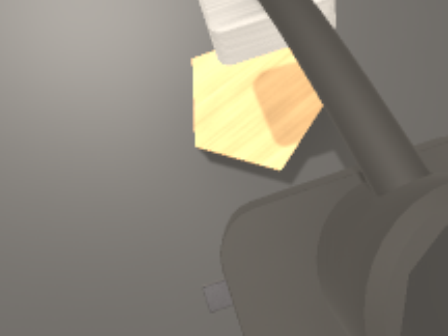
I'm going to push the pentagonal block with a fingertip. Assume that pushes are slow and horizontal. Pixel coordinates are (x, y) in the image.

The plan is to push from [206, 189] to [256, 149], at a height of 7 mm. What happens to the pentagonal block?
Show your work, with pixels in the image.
In the image, it goes mostly right.
The center of mass is at [253, 102].
The push's line passes below the center of mass.
Pushing right, below the center of mass, turns it counterclockwise.
Answer: It slides, and turns counterclockwise by about 20° (seen from above).
